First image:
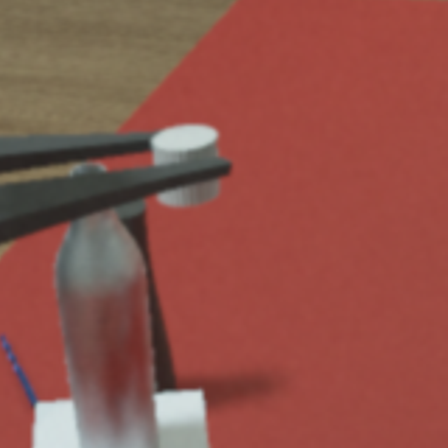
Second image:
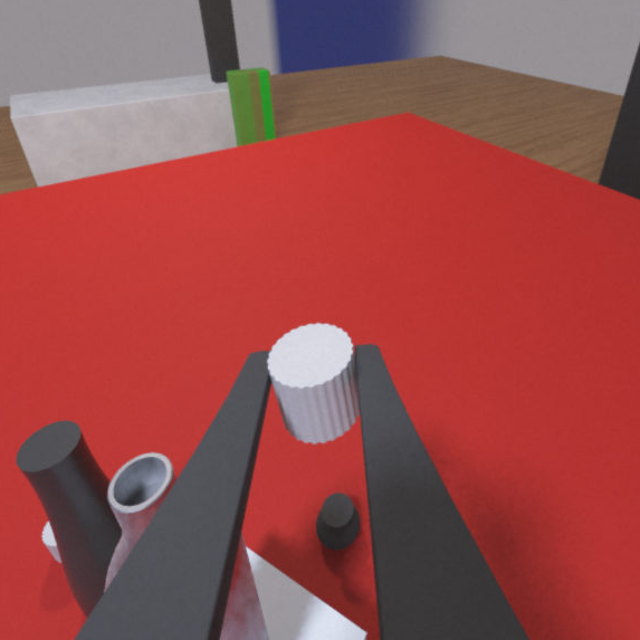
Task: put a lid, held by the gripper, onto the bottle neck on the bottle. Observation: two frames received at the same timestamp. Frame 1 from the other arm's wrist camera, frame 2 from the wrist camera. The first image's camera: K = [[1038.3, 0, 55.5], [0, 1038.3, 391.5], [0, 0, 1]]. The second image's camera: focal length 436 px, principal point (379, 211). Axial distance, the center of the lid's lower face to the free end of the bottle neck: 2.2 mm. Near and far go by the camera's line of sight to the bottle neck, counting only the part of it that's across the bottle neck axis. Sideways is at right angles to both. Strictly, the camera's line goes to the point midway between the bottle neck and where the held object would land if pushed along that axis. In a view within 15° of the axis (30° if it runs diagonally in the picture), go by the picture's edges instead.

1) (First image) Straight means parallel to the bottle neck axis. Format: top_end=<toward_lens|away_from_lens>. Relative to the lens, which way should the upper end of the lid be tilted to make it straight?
top_end=toward_lens
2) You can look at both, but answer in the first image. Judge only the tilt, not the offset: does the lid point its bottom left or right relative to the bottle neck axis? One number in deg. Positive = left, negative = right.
-1
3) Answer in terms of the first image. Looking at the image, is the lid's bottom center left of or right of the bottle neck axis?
Right
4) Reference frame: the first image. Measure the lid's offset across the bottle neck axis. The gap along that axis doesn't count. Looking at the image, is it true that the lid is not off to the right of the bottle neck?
No
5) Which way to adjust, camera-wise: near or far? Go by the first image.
Far.
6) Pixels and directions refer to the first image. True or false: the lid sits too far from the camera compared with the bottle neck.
False
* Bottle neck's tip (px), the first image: (87, 171)
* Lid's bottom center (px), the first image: (189, 193)
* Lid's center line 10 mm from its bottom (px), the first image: (186, 162)
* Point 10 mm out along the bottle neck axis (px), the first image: (84, 143)
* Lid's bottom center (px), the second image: (322, 407)
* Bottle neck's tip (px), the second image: (140, 480)
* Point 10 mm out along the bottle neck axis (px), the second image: (128, 451)
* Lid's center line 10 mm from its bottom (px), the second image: (315, 377)
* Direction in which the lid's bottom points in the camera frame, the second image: [0.09, 0.88, 0.46]
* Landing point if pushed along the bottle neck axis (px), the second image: (322, 413)
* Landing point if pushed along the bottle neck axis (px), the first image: (189, 200)
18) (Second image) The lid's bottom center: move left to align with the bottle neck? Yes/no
Yes
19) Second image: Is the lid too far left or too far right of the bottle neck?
right
